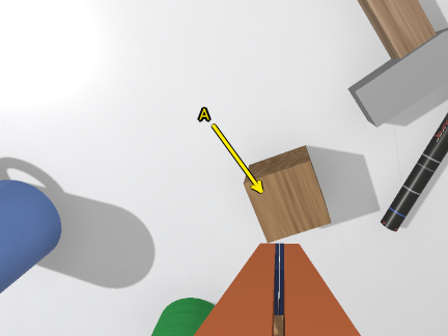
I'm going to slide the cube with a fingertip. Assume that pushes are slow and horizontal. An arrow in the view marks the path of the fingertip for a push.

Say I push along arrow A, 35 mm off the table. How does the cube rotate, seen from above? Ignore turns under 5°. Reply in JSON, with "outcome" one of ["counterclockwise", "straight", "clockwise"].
{"outcome": "counterclockwise"}

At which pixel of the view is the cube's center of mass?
(287, 191)

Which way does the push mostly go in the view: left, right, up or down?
down
